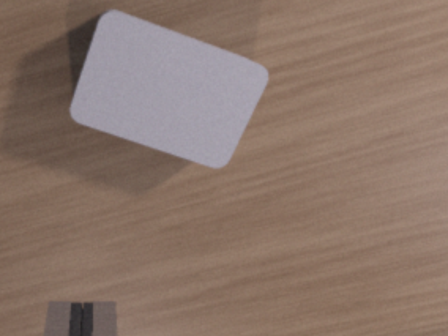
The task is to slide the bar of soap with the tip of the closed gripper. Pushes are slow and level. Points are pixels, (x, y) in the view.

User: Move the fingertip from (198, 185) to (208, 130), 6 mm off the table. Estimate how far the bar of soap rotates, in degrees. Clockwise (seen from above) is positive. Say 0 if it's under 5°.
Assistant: -15
